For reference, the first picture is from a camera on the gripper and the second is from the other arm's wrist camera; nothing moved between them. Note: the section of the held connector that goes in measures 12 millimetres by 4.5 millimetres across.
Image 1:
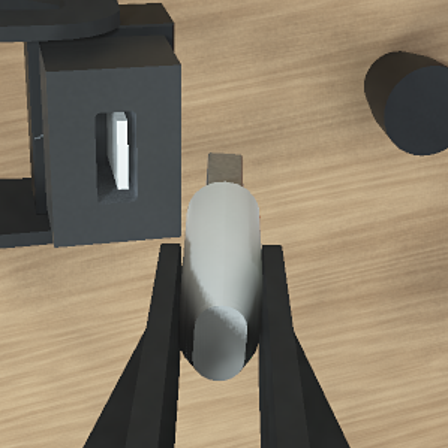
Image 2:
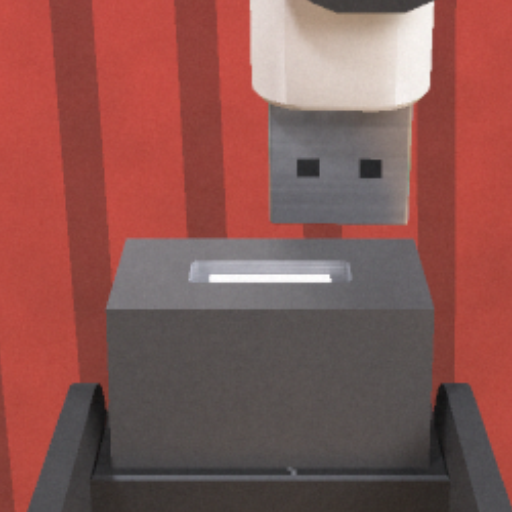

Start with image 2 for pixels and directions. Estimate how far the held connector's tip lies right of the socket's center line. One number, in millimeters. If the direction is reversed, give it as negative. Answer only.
5.7
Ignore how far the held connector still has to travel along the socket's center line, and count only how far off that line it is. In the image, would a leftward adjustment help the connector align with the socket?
Yes
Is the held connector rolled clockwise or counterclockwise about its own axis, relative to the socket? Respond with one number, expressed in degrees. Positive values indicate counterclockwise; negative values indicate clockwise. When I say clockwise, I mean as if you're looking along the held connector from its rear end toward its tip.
-3
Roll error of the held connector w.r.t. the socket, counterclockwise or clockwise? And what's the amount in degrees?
3° clockwise
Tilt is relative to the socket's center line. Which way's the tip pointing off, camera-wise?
Away from the camera.
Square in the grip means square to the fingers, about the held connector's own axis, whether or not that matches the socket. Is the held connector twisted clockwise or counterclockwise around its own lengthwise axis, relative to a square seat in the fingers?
clockwise
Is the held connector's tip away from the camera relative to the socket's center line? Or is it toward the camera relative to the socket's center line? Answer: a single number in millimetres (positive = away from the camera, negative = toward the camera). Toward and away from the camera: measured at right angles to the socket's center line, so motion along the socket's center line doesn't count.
14.0
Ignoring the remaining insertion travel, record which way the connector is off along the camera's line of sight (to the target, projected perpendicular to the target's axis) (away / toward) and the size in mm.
Away, 14.0 mm
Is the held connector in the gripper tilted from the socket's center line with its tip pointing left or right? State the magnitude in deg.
0°
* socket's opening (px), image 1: [116, 158]
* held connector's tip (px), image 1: [222, 194]
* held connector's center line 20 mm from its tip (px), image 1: [221, 265]
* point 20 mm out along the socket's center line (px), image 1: [140, 227]
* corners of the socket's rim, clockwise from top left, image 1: [94, 113], [136, 110], [137, 201], [97, 204]
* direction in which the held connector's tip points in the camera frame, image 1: [0.00, -0.39, 0.92]
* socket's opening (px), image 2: [270, 271]
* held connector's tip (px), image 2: [338, 213]
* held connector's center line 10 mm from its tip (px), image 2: [340, 110]
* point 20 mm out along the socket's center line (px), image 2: [270, 20]
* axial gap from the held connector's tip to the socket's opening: 0.6 mm
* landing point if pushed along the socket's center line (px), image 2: [338, 219]
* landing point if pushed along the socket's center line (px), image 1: [221, 192]
